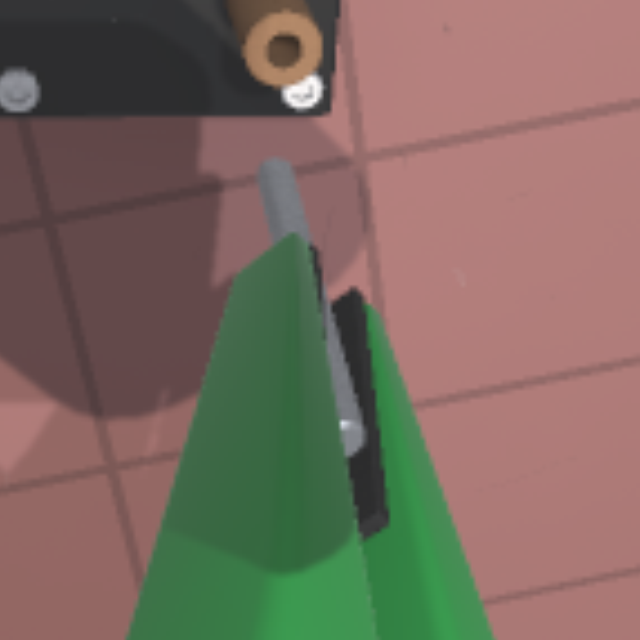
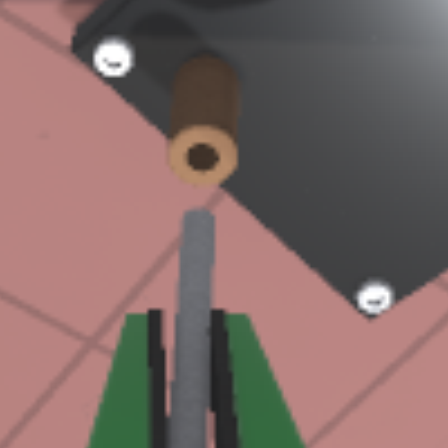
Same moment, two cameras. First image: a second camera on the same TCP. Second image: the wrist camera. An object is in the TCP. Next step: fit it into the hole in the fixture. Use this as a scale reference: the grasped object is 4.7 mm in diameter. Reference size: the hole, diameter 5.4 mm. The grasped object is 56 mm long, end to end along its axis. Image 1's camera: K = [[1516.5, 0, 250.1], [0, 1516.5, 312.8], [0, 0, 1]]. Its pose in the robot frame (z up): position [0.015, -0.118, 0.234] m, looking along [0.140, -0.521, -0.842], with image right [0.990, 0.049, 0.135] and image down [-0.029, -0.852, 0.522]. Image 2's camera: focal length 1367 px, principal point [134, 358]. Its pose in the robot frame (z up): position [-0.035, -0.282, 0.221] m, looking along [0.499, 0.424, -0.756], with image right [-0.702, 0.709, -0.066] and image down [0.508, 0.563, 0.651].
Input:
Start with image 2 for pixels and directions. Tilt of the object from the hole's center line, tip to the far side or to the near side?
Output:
far side
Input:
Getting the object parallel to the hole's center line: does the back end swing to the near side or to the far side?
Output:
far side
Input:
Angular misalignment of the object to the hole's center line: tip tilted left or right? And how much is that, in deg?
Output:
0 degrees
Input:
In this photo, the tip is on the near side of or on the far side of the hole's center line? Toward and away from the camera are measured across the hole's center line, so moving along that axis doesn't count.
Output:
near side
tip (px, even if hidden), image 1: [274, 172]
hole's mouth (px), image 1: [284, 51]
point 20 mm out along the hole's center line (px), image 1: [307, 108]
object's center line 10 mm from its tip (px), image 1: [283, 210]
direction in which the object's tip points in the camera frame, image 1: [-0.11, -0.54, 0.83]
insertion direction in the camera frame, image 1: [-0.13, -0.52, 0.84]
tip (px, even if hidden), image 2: [198, 219]
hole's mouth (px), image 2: [202, 157]
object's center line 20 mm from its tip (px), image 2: [194, 303]
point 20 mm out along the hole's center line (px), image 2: [198, 229]
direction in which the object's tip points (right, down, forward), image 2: [0.06, -0.62, 0.78]
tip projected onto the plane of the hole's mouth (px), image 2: [204, 116]
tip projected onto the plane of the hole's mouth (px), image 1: [245, 85]
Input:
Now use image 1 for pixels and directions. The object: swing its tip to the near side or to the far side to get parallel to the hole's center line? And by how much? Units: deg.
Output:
far side, 1 degree
